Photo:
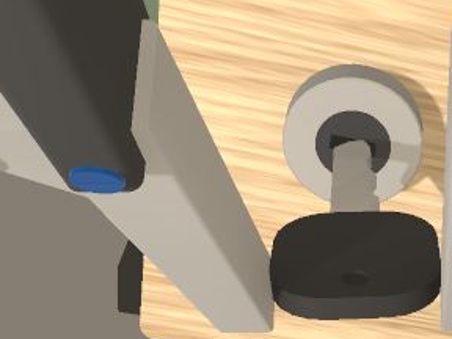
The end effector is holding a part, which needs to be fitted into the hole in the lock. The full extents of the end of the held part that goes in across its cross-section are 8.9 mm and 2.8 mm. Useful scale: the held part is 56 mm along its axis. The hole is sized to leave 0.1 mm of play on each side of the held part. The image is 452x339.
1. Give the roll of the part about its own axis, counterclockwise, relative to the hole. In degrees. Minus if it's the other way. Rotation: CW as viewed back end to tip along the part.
14
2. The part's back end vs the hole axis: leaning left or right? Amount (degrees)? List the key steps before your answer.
Tip at (357, 147)
50 mm back along its center line: (356, 285)
If it were straight, that would be at (345, 293)
The difference has a component of 9.8 px right
At about 6.72 px/mm, that's 9.8 / 6.72 = 1.5 mm
Its back end leans asin(1.5 / 50) = 2° that way, so its tip points left
Answer: 2° right
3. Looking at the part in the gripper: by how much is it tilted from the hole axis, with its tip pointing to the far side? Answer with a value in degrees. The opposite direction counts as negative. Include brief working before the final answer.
If it were straight, the part would be seen about 26° from end-on
It's seen about 24° from end-on
Its back end leans 26 - 24 = 2° to the near side, so its tip points to the far side
Answer: 2
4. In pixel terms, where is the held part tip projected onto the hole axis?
(352, 149)
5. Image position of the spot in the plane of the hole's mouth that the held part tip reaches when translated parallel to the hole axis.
(358, 144)
